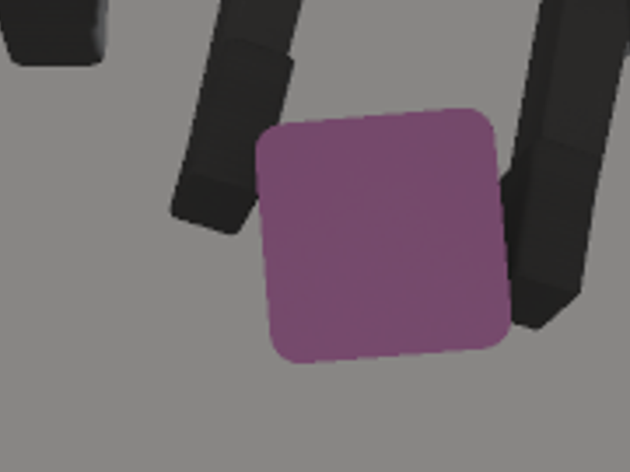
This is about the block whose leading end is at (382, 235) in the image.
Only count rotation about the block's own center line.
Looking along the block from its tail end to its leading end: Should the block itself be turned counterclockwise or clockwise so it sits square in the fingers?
Counterclockwise
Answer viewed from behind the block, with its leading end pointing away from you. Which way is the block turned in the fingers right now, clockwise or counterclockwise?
Clockwise
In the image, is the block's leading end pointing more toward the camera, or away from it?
Toward
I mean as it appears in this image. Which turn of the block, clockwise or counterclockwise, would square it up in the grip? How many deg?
22° clockwise
